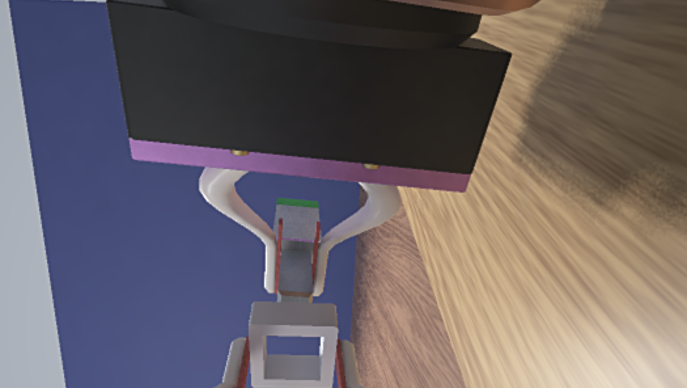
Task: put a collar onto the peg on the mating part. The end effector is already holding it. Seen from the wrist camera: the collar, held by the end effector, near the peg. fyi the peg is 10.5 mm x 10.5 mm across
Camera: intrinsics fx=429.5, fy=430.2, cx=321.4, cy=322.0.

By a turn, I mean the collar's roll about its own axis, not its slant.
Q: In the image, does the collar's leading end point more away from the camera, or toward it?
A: away
